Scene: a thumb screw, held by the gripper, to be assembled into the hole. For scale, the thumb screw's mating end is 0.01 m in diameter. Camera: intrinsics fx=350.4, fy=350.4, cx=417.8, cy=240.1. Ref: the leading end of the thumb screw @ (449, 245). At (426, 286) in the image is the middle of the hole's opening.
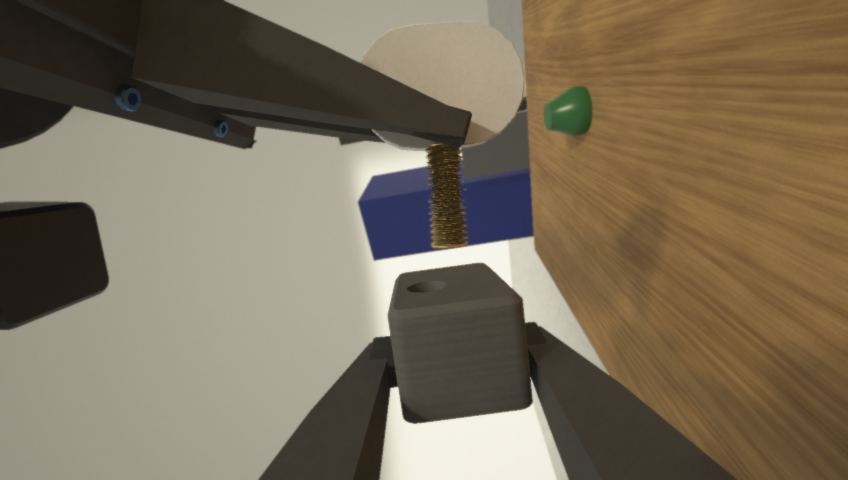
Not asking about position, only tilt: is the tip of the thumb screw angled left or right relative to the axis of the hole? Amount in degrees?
3° left
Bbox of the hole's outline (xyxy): [406, 280, 446, 292]
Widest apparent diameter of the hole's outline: 40 px
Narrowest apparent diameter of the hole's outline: 10 px
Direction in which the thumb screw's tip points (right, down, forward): [0.08, 0.99, 0.13]
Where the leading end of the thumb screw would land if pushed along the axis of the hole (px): (454, 281)
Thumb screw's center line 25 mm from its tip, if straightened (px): (437, 149)
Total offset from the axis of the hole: 7.5 mm
